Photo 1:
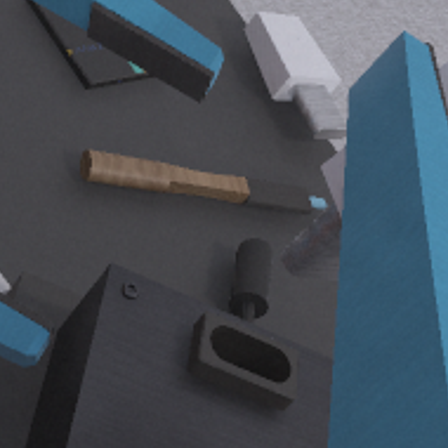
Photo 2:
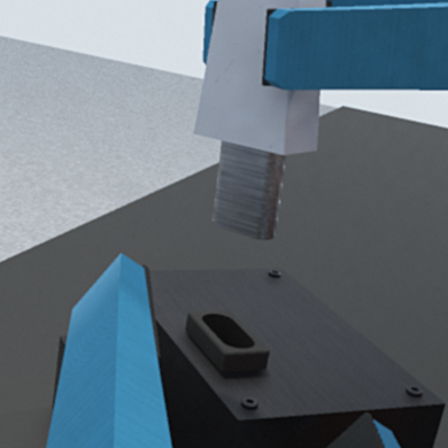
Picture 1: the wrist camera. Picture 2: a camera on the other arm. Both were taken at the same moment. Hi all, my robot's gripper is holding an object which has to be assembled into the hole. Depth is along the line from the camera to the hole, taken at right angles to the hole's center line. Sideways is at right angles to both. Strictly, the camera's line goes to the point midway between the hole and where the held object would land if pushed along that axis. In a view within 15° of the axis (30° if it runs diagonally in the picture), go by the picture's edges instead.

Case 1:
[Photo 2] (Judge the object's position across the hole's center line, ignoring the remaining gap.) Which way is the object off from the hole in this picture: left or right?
left

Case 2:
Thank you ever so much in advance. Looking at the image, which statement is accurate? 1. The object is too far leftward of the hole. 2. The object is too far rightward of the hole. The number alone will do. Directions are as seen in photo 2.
1

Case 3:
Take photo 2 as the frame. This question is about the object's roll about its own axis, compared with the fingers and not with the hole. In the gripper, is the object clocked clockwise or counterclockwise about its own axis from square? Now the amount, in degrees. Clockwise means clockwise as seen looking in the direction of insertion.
Counterclockwise, 25 degrees

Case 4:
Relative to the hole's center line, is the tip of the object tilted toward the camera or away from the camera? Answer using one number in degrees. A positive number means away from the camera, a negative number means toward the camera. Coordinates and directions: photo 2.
-3

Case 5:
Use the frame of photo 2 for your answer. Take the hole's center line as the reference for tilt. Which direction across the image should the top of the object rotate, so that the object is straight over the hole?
Right

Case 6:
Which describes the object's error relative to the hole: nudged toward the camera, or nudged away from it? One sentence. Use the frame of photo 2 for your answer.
It's nudged toward the camera.

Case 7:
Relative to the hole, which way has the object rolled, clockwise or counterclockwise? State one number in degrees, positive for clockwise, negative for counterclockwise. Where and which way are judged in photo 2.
-24

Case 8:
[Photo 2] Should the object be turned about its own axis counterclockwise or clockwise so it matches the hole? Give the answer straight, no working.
Clockwise

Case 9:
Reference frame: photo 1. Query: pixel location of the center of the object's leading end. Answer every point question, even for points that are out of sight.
[313, 265]

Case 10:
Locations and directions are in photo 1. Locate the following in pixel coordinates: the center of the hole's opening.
[251, 354]

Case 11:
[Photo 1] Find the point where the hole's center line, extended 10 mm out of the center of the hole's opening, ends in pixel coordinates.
[275, 328]

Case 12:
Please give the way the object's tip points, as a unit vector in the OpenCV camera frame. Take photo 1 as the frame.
[-0.61, 0.67, 0.43]

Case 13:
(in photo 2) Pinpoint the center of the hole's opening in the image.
[227, 330]

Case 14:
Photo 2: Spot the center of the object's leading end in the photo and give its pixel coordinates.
[243, 230]

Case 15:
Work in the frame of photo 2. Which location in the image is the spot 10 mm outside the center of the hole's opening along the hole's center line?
[234, 295]

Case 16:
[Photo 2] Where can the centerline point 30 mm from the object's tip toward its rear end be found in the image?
[258, 107]

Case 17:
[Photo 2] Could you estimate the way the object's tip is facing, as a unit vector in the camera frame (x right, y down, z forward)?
[-0.07, 0.95, 0.31]

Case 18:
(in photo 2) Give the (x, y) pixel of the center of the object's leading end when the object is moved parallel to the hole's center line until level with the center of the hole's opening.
[224, 335]

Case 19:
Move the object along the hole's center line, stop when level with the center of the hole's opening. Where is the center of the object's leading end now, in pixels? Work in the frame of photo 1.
[241, 341]
